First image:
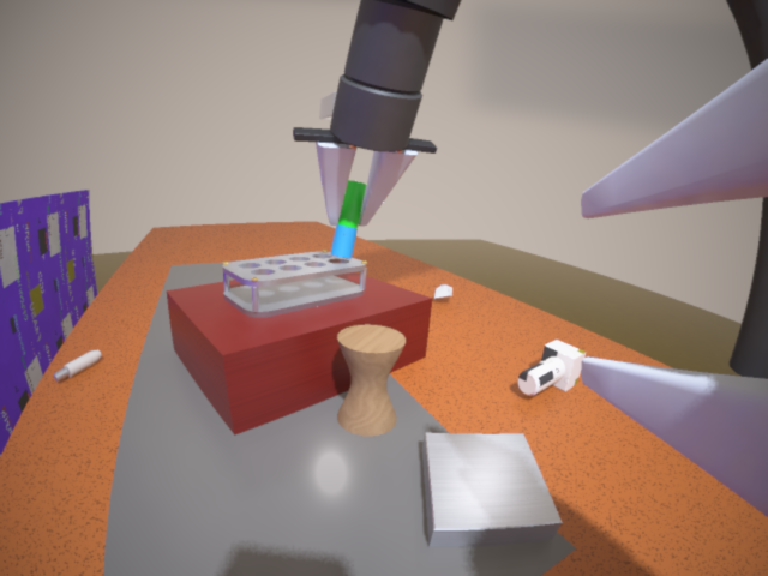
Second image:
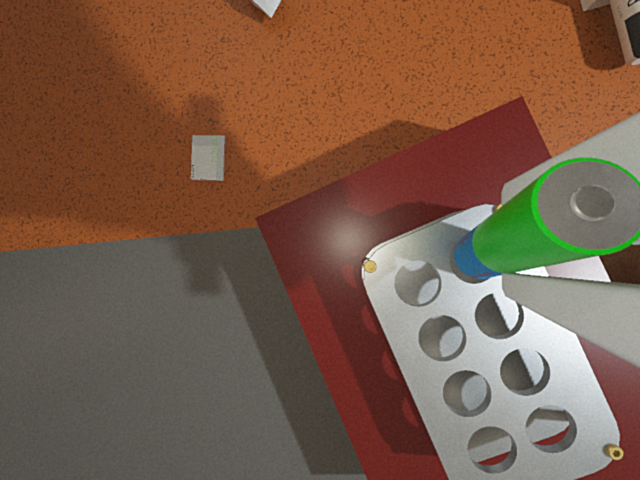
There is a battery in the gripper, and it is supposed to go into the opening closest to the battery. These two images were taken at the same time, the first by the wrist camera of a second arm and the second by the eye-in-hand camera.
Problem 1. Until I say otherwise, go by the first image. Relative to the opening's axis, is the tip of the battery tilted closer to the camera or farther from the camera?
closer
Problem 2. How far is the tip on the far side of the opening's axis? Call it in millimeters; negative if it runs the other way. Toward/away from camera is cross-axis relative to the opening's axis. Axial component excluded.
0
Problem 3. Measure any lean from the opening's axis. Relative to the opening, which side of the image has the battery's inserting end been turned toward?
Left
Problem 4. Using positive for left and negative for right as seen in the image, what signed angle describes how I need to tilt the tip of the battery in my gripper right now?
-9°
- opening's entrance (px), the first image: [338, 261]
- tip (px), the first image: [340, 256]
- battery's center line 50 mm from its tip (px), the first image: [352, 199]
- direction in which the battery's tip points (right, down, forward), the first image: [-0.20, 0.97, 0.11]
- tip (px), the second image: [478, 255]
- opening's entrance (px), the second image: [474, 260]
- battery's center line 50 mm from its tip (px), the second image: [546, 224]
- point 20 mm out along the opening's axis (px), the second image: [498, 264]
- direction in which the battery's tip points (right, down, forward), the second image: [0.20, 0.19, 0.96]
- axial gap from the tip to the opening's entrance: 4 mm
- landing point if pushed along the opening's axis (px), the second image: [474, 254]
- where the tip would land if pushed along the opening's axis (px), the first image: [340, 261]
